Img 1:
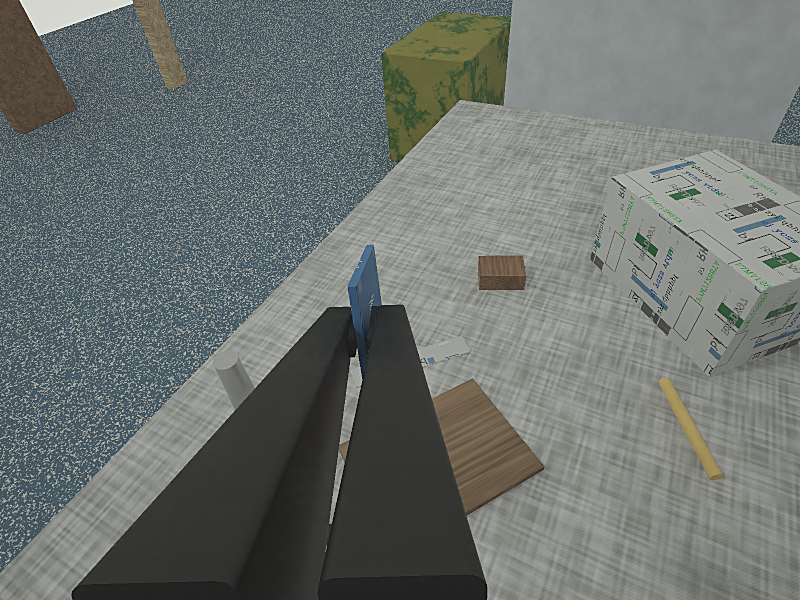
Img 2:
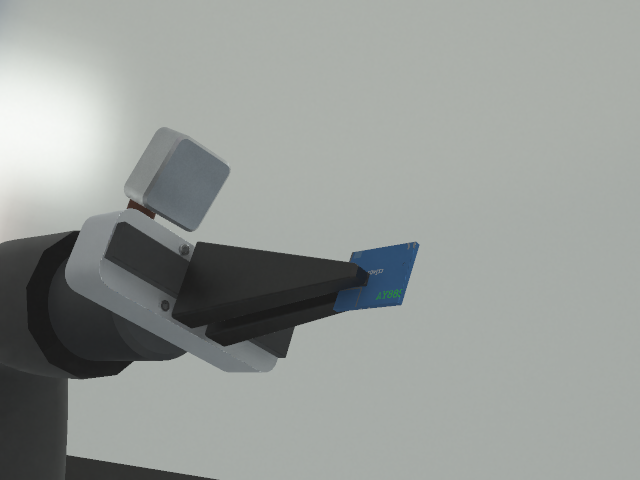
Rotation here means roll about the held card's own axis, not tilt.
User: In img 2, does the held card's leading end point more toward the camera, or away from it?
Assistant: Toward
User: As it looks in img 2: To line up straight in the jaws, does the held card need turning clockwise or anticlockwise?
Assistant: Anticlockwise
